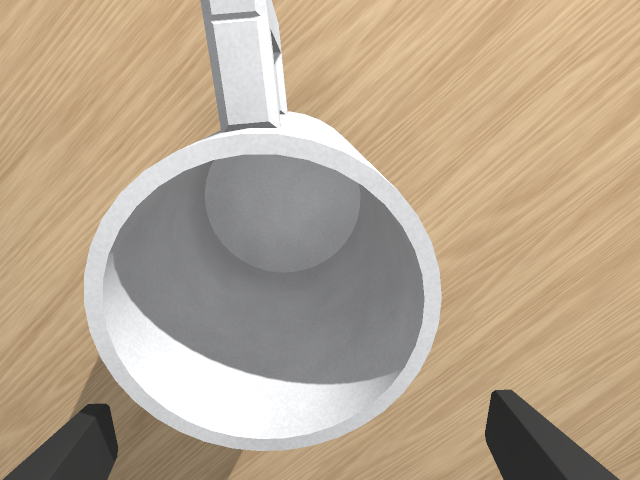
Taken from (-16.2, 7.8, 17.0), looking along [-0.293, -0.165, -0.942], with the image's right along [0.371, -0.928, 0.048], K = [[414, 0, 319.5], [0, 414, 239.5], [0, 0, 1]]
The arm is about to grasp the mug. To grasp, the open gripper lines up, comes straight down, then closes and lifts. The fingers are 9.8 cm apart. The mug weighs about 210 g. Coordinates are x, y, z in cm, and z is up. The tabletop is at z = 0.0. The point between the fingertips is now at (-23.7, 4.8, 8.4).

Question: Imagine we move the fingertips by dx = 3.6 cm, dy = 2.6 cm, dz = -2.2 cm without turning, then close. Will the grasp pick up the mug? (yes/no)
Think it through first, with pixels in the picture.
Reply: Open fingertips: (79, 240) and (435, 234)
Their height above the table: 6.2 cm
Way in: clear.
The fingers overlap it by 3.5 cm from their tips.
Width at the pads: 6.9 cm
Once gripped, the pads press on it head-on.
Weight: about 210 g
Center of mass: (276, 211), 0.3 cm horizontally from the middle of where it's gripped
The pads can hold that.
Answer: yes
